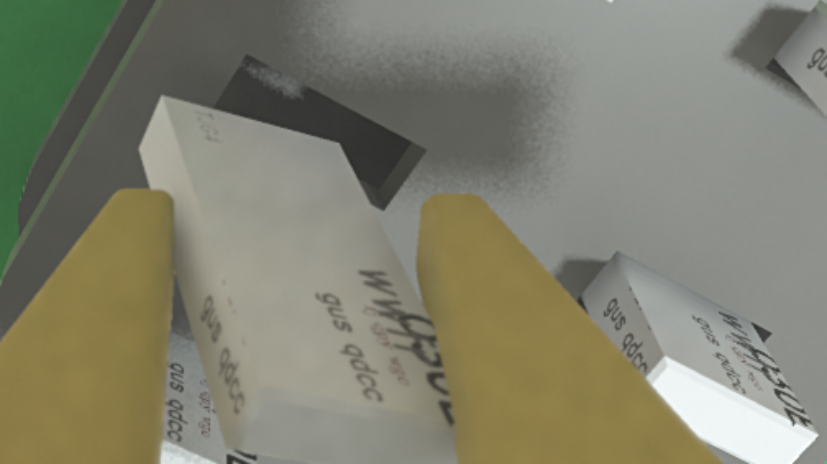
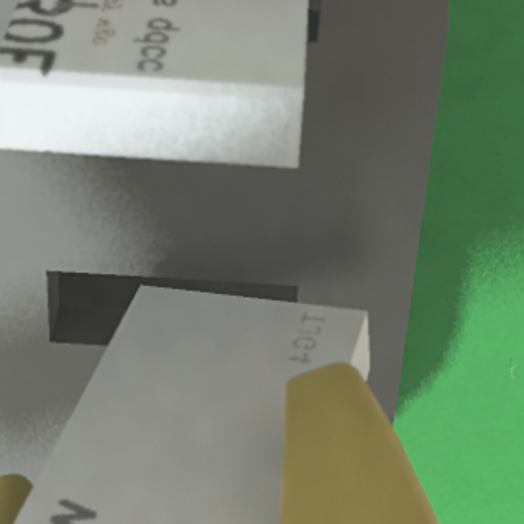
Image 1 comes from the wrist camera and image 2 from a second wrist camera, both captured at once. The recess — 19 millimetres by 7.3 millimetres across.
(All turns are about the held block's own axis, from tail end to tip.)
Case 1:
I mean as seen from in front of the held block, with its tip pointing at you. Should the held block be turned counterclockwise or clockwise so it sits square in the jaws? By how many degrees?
22° clockwise
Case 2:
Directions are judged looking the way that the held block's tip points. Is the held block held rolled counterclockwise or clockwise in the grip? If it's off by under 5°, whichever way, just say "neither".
clockwise
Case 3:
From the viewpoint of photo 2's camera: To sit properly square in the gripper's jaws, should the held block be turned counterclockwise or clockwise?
counterclockwise
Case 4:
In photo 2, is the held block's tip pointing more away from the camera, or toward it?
away
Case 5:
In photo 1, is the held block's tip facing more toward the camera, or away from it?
away
